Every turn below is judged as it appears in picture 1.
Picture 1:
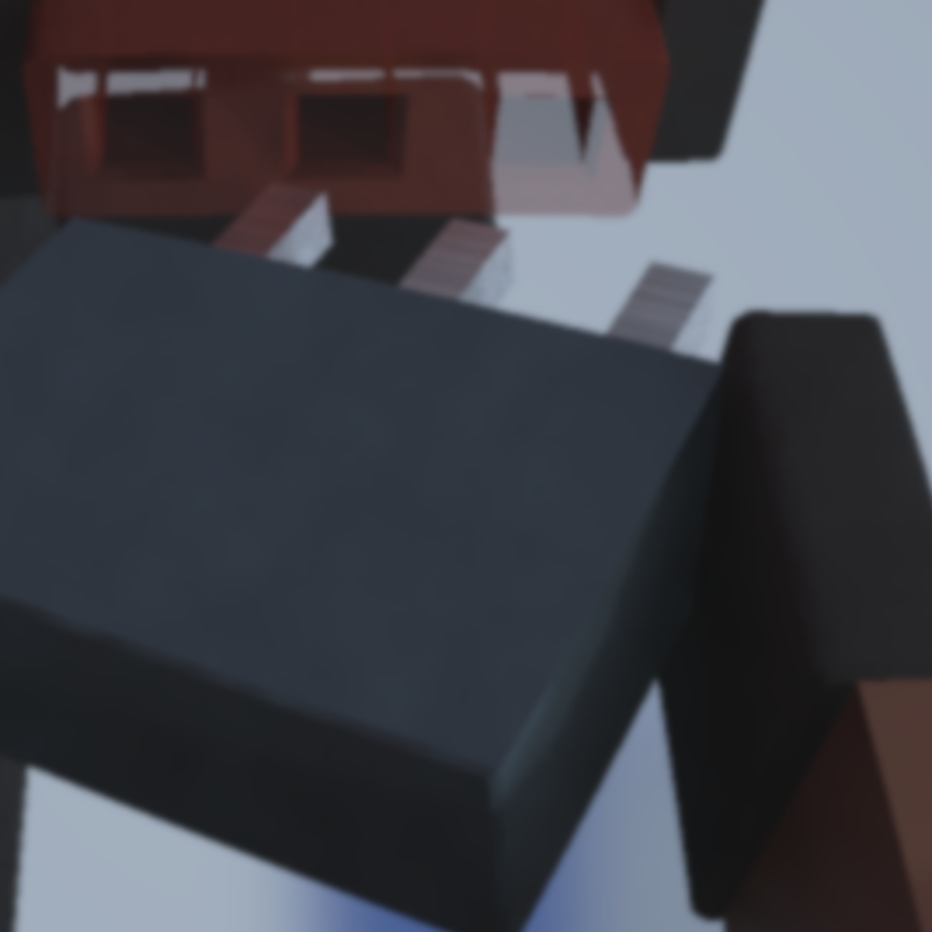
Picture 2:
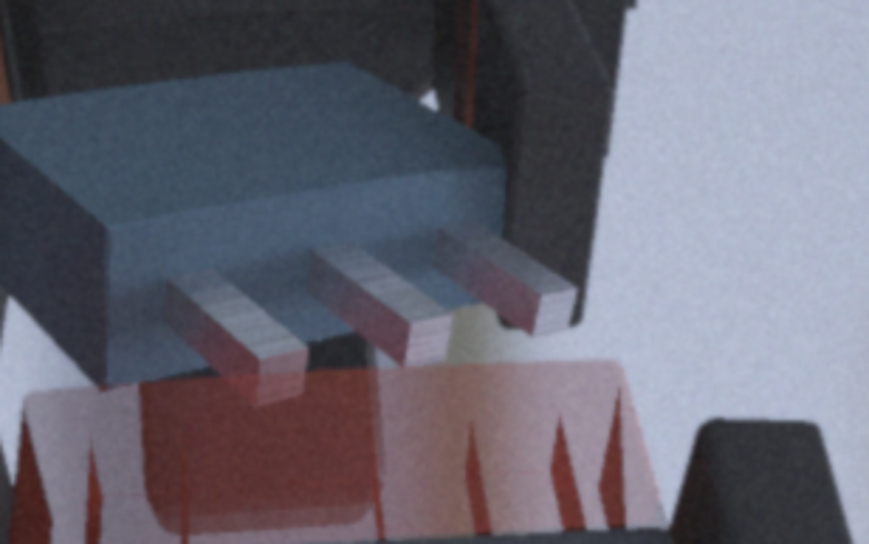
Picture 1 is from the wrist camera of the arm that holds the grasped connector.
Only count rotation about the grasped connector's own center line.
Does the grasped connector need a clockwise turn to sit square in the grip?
yes
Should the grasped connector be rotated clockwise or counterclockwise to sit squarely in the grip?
clockwise
